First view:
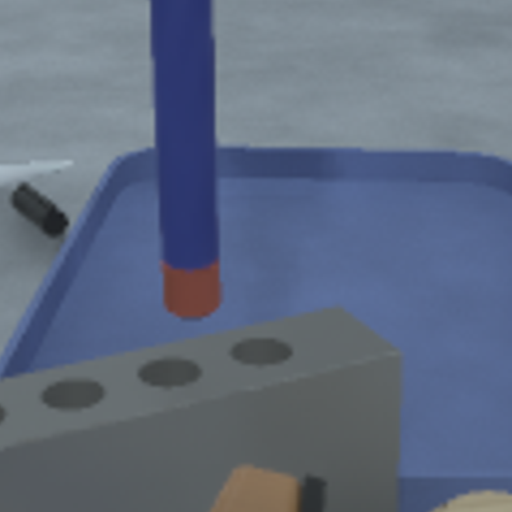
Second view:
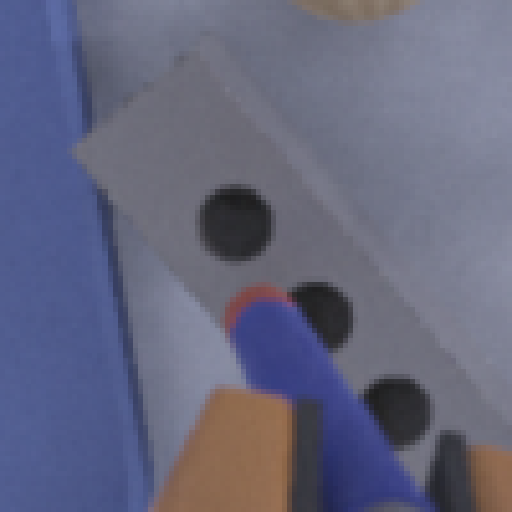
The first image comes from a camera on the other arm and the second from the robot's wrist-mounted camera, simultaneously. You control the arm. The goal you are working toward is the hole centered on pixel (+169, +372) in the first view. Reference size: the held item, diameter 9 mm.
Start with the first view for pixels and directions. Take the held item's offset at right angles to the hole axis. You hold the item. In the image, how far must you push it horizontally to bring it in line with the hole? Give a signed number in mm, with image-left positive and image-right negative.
+4.1 mm
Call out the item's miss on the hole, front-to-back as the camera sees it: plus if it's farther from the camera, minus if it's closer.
+6.0 mm
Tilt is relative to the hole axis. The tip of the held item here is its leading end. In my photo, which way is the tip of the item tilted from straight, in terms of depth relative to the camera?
Away from the camera
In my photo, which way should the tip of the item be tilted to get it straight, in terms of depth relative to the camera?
Toward the camera
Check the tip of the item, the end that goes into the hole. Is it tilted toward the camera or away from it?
Away from it
